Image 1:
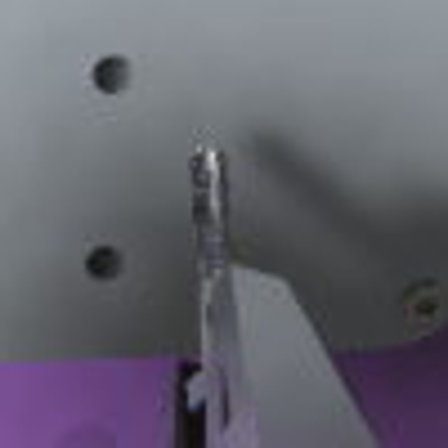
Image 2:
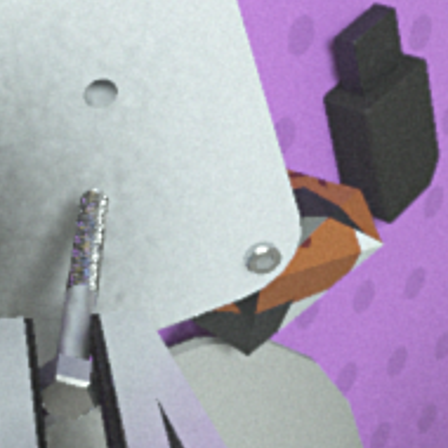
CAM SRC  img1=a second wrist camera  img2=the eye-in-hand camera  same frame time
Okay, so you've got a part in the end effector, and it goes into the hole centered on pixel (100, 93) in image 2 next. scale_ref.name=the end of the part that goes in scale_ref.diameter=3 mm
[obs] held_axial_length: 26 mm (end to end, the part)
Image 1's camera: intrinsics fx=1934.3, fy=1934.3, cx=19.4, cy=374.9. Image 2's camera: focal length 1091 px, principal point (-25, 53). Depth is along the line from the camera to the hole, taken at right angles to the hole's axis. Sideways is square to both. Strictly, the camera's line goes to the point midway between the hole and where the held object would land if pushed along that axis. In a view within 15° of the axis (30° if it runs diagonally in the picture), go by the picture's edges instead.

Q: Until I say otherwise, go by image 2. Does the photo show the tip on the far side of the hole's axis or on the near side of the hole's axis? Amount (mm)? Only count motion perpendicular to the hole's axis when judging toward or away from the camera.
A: Far side, 7 mm
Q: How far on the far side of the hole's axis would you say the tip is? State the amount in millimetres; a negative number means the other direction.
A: 7
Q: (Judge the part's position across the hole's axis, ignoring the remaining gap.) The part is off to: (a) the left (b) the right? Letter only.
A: a
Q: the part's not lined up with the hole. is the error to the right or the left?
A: to the left
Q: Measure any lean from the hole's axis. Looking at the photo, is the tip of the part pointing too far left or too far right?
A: It's pointing too far right.
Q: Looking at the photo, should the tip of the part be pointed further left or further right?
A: It should be pointed further left.
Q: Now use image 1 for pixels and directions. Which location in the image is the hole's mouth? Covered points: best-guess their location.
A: (113, 74)
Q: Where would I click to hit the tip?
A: (208, 159)
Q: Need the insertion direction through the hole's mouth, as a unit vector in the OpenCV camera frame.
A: [-0.08, -0.58, 0.81]
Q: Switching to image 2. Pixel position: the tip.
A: (94, 200)
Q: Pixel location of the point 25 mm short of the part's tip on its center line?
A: (67, 390)
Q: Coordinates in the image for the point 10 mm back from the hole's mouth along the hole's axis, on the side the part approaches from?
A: (124, 149)
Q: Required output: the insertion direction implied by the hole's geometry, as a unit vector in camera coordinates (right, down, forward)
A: [-0.13, -0.50, 0.86]
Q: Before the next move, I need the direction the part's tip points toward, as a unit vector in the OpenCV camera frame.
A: [0.18, -0.52, 0.84]
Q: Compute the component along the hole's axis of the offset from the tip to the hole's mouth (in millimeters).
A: 7 mm
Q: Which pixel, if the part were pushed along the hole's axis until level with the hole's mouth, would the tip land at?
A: (80, 161)
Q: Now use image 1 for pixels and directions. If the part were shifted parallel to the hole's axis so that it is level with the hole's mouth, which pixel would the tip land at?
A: (195, 121)
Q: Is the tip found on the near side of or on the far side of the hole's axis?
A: Far side
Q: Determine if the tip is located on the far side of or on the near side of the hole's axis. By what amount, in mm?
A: Far side, 7 mm
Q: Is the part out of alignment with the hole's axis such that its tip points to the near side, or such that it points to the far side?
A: Near side
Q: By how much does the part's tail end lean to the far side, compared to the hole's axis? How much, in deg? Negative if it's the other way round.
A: 15
